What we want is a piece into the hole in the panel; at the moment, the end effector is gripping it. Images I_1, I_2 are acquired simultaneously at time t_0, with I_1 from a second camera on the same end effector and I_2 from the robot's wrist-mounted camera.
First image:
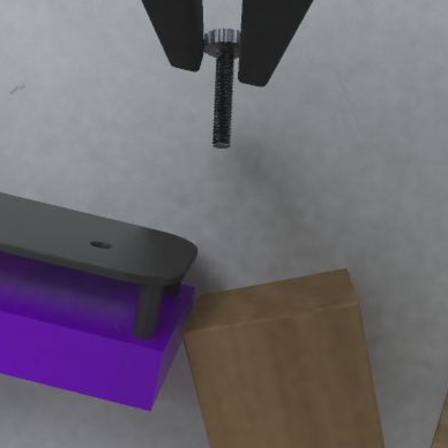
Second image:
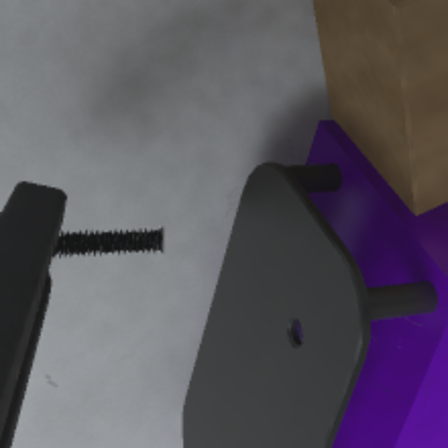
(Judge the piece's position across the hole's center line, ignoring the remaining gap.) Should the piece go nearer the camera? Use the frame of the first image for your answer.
No
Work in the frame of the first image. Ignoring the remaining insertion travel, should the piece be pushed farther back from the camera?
Yes.
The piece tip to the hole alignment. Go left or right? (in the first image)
left
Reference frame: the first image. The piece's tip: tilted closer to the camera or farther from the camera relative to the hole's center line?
closer
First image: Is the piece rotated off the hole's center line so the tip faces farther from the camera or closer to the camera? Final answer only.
closer
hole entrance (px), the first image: (101, 245)
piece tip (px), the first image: (221, 146)
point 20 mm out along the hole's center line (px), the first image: (116, 157)
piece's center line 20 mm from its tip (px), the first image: (225, 53)
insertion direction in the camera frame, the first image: [-0.22, 0.94, 0.28]
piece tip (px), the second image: (163, 240)
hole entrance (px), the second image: (294, 332)
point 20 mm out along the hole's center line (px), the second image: (181, 347)
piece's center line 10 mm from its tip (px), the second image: (92, 242)
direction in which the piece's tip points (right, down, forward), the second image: [0.99, -0.03, 0.10]
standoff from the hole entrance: 27 mm
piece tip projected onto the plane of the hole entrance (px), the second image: (329, 226)
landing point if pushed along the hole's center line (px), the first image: (194, 267)
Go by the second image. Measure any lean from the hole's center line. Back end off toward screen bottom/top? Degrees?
Toward screen top, 4°
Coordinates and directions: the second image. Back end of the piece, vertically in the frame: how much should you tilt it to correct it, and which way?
4°, down
